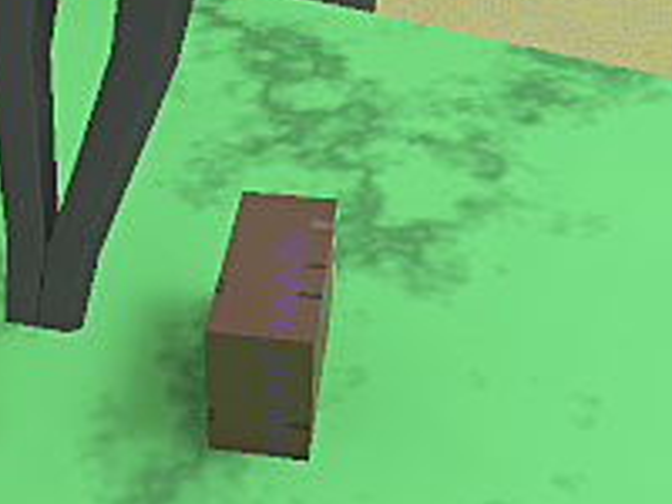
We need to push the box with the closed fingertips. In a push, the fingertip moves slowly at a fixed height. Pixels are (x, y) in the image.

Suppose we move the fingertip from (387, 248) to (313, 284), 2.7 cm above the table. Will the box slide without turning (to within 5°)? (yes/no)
no
